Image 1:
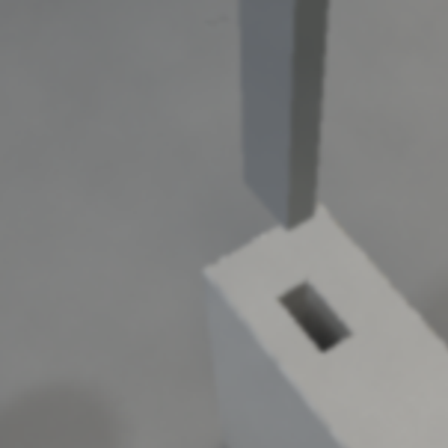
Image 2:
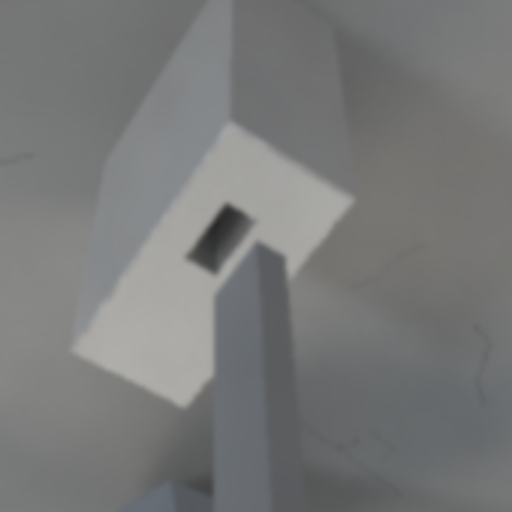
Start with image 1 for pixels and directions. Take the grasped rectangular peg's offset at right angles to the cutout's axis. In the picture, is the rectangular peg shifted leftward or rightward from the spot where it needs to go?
It's shifted leftward.

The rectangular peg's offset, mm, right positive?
-4.4 mm

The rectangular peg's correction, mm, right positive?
4.4 mm

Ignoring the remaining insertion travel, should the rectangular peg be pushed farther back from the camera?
No.

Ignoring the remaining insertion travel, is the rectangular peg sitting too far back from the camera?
Yes.

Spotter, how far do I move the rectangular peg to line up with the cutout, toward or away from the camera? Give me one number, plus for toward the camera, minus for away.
+5.4 mm
